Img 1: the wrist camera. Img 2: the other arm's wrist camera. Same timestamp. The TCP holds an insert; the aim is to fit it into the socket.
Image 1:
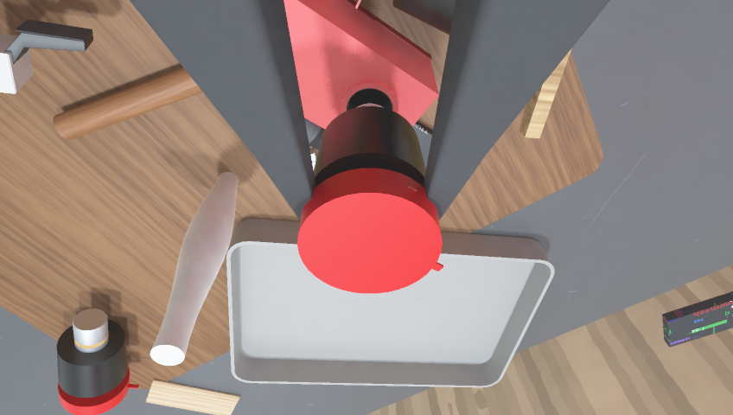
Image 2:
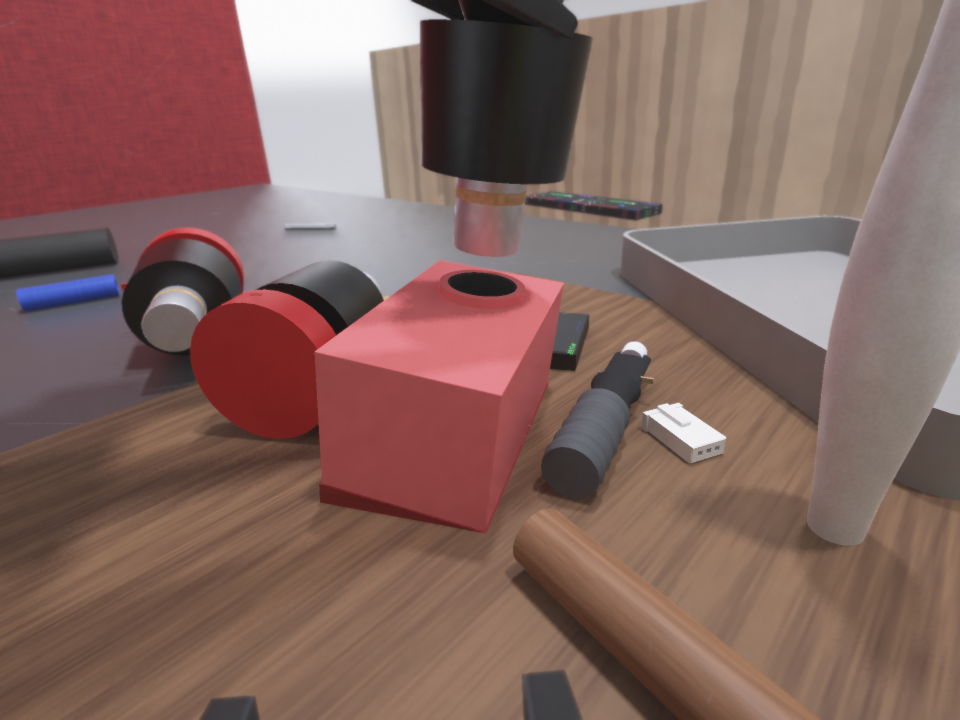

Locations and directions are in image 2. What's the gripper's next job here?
It's lined up and straight, so slide it straight in.
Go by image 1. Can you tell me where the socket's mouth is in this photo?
[369, 109]
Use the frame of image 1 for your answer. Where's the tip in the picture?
[369, 122]
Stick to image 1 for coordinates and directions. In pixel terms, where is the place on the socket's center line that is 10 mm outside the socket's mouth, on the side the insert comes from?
[369, 120]
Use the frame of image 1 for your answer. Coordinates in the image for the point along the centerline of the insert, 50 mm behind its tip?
[369, 194]
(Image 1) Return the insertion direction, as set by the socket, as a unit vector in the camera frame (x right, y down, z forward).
[0.00, -0.66, 0.75]
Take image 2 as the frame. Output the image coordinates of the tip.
[485, 247]
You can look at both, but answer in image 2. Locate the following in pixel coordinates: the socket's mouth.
[482, 283]
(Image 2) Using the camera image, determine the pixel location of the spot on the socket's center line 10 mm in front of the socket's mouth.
[485, 252]
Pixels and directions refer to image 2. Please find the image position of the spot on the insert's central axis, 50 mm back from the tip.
[503, 56]
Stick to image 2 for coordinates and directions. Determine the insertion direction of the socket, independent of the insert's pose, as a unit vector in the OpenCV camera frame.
[-0.09, 0.88, 0.46]
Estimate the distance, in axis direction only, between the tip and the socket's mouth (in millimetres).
11.5 mm
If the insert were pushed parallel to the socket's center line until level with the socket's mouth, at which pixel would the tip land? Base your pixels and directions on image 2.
[482, 283]
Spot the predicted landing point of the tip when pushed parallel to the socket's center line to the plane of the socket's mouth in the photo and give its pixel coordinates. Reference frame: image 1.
[369, 109]
